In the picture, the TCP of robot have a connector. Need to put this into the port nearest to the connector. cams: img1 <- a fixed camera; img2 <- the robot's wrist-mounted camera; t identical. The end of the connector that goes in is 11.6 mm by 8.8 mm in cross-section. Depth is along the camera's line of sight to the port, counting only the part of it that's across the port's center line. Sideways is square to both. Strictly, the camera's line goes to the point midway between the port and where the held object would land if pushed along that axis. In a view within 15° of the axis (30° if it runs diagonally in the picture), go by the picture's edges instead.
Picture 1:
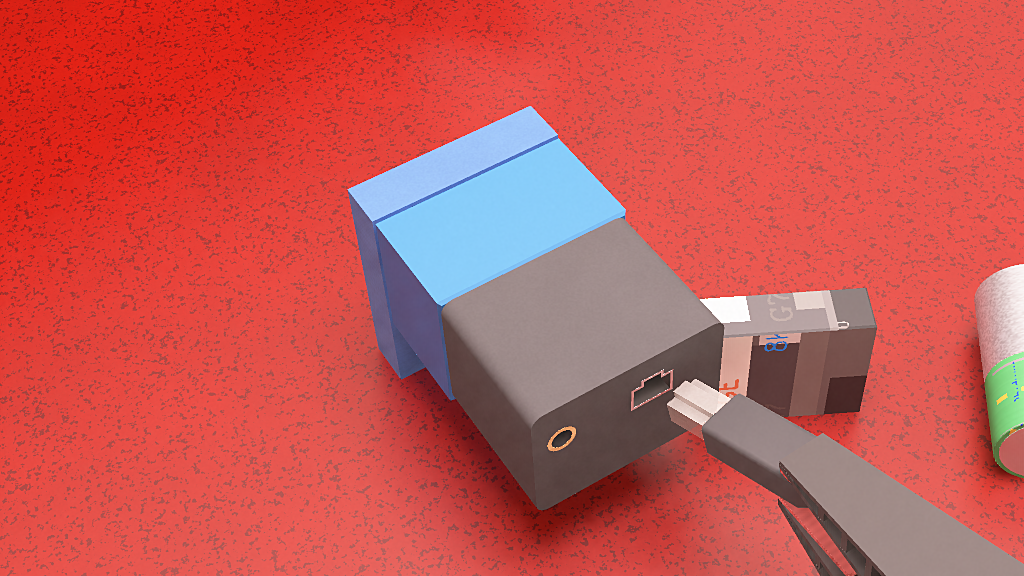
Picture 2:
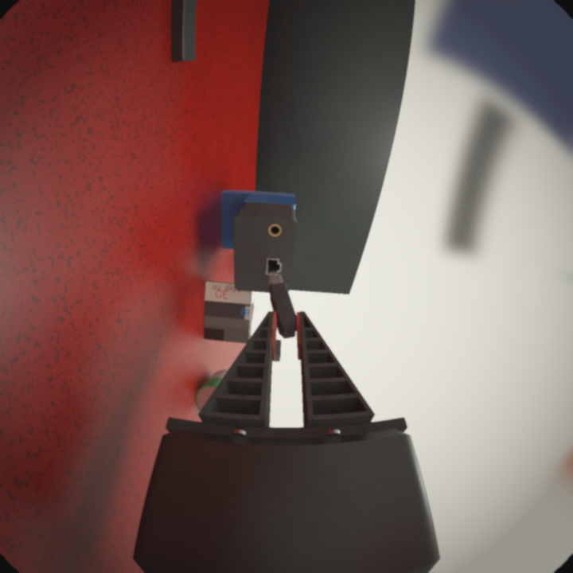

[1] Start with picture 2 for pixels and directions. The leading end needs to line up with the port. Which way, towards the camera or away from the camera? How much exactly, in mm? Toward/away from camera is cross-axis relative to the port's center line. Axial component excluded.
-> 4.5 mm towards

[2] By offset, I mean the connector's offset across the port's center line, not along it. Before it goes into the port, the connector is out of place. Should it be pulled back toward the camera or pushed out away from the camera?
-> Pulled back

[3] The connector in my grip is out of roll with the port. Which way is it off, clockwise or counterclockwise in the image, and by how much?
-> Counterclockwise, by 5°.

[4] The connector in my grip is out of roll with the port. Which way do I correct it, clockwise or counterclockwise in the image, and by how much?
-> Clockwise, by 5°.

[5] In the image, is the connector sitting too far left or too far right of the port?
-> Right

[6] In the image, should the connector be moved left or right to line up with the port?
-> Left

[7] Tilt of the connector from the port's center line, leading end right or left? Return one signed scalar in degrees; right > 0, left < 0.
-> -14

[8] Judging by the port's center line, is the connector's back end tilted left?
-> no

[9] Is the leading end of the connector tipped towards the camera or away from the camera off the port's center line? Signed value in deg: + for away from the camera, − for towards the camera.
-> -10

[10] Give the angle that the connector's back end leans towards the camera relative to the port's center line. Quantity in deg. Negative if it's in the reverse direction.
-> -10

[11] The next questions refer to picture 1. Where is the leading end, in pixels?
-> (682, 399)

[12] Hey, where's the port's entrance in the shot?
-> (652, 390)

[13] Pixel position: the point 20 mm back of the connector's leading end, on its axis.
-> (736, 430)

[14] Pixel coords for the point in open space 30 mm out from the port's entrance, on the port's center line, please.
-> (716, 465)

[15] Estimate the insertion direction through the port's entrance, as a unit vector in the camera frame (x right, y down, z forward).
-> [-0.52, -0.63, 0.58]

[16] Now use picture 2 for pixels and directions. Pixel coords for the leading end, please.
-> (273, 277)

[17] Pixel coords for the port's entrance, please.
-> (272, 266)

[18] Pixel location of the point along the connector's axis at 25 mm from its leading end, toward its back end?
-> (280, 301)

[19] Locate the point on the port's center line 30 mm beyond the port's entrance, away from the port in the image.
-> (270, 287)

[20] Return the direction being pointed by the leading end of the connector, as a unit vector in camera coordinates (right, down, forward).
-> [-0.22, -0.67, 0.71]

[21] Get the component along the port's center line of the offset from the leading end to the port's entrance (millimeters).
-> 8.1

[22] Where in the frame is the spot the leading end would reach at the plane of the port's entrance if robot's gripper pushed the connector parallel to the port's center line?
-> (273, 272)

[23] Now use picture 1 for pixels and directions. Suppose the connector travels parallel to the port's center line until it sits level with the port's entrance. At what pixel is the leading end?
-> (665, 379)

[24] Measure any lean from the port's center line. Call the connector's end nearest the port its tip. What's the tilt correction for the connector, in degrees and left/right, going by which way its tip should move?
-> 15° right
